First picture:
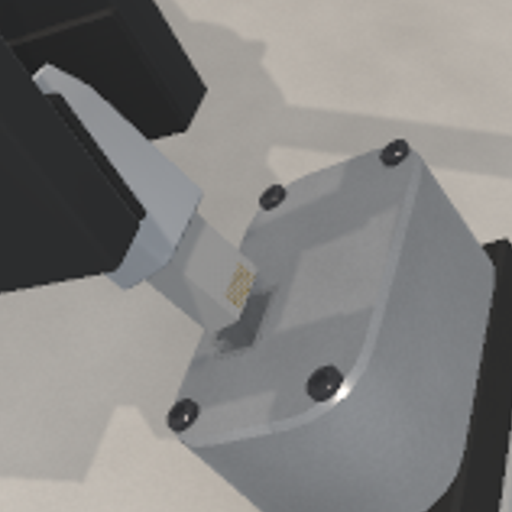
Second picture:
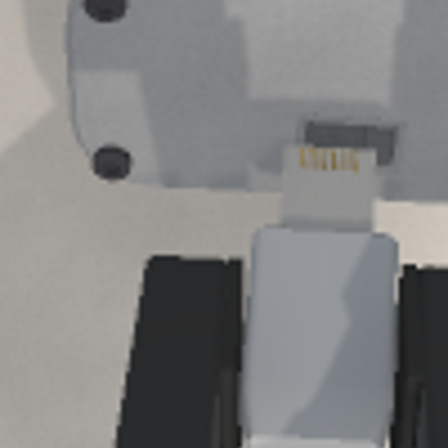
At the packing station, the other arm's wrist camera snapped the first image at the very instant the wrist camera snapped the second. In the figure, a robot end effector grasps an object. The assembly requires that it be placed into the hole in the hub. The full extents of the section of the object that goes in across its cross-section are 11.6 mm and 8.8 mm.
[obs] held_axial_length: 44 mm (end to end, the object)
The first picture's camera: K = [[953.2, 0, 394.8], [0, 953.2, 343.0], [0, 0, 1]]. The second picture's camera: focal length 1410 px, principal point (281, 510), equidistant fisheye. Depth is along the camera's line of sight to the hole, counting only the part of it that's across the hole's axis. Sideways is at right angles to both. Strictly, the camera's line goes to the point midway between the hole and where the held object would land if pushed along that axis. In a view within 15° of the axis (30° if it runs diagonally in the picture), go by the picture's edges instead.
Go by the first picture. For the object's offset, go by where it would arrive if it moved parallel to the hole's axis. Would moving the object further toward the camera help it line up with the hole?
Yes

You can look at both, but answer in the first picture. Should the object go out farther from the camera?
No

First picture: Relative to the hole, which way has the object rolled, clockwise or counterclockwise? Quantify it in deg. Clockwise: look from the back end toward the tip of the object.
counterclockwise, 2°

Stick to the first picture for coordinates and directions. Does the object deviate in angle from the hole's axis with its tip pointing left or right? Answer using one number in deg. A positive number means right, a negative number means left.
5

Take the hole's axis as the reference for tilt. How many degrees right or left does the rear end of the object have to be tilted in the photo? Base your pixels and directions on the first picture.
5° right.

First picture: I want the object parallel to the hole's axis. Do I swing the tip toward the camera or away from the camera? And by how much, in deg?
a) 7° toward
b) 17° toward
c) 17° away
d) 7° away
d

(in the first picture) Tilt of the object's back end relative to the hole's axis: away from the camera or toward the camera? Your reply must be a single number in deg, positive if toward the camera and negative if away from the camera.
-7
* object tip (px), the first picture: (236, 302)
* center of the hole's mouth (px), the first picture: (246, 321)
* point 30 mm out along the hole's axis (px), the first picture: (117, 186)
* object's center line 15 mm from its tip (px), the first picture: (165, 241)
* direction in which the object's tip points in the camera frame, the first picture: [0.63, 0.60, 0.50]
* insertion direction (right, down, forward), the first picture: [0.51, 0.62, 0.60]
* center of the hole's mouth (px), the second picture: (349, 144)
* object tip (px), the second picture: (329, 162)
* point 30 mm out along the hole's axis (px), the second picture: (349, 313)
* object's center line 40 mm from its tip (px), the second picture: (314, 430)
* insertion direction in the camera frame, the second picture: [0.03, -0.83, 0.56]
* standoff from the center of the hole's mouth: 2.4 mm
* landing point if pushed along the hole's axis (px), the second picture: (329, 150)
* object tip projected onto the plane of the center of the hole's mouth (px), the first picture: (245, 311)
